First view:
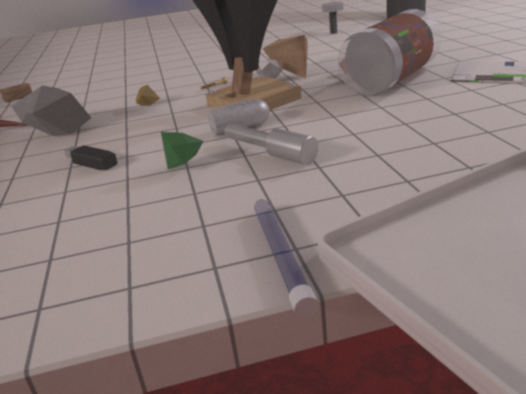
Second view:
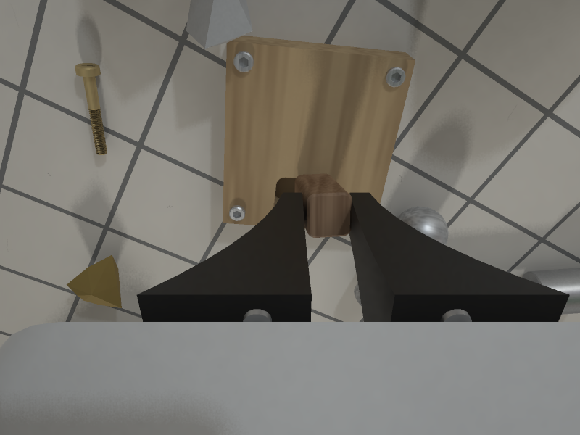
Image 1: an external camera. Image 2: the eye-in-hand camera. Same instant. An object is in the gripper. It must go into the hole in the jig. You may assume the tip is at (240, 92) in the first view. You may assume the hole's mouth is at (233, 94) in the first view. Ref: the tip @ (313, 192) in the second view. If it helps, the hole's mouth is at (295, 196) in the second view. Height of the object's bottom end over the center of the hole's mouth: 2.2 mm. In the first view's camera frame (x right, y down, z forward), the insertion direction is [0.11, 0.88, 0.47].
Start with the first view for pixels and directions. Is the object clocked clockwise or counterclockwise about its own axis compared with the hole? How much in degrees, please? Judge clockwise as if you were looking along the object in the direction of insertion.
6 degrees counterclockwise

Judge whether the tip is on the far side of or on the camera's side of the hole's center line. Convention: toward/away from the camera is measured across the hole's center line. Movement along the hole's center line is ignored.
camera's side

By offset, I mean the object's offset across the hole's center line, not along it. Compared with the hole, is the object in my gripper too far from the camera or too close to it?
It's too close to the camera.

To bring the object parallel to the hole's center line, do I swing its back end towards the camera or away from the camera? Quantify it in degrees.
5 degrees towards

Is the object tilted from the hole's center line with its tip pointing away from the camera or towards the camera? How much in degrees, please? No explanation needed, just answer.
5 degrees towards

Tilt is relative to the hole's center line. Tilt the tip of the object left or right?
Right

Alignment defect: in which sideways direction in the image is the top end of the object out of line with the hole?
Right

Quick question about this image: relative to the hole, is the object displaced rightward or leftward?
It's displaced rightward.

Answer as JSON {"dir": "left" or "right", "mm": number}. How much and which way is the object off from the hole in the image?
{"dir": "right", "mm": 6}

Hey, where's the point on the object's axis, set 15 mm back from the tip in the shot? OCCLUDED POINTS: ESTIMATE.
(242, 76)

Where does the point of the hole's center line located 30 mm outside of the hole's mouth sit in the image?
(229, 62)

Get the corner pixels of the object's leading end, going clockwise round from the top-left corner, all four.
(230, 91), (241, 90), (250, 93), (239, 94)

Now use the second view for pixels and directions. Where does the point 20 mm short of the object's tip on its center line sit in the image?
(323, 206)

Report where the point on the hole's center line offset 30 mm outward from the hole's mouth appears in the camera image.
(298, 242)

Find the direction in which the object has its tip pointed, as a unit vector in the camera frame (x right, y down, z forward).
[-0.11, -0.29, 0.95]

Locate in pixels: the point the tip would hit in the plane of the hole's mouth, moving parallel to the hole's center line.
(312, 189)

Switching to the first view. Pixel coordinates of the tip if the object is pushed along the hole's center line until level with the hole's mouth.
(240, 94)

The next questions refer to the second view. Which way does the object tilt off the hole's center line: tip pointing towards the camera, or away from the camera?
away
